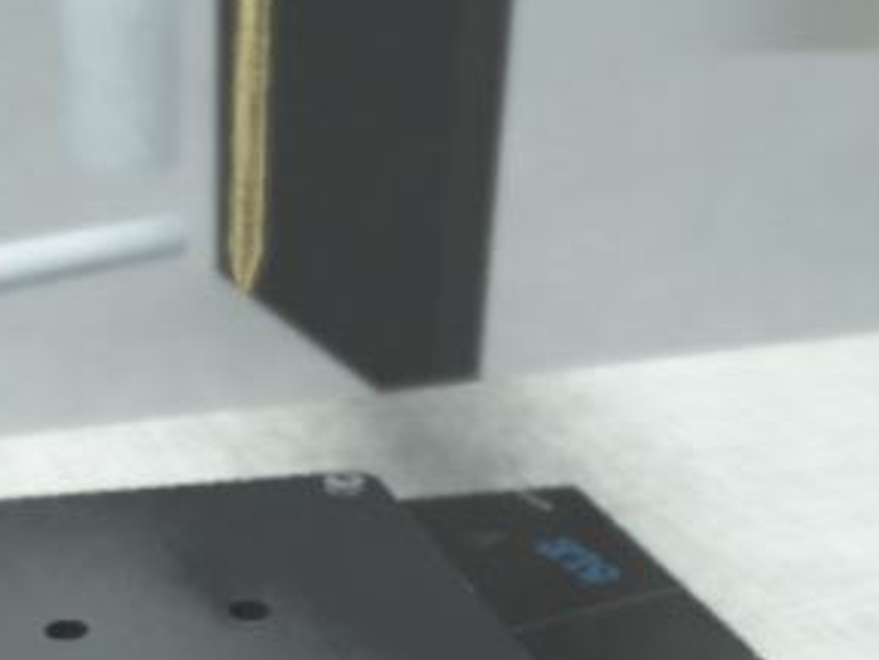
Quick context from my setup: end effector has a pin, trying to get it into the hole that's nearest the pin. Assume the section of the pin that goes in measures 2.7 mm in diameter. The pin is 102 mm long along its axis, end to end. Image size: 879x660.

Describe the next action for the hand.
Tilt the pin's top 18° toward the viewer, pivoting on its bottom. Move the pin 0.9 mm to the right. Then slide it straight in.
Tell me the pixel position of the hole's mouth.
(249, 610)
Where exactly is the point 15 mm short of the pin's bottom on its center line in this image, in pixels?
(249, 118)
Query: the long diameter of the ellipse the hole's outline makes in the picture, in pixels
43
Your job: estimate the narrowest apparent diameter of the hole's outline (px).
20
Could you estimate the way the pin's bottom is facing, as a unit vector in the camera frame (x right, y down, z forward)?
[-0.06, 0.97, 0.24]
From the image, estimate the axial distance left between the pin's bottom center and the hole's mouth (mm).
30.5
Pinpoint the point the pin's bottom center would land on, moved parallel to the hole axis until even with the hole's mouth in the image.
(240, 608)
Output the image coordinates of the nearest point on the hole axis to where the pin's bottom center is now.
(253, 301)
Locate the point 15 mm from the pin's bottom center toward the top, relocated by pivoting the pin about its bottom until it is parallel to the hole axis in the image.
(245, 120)
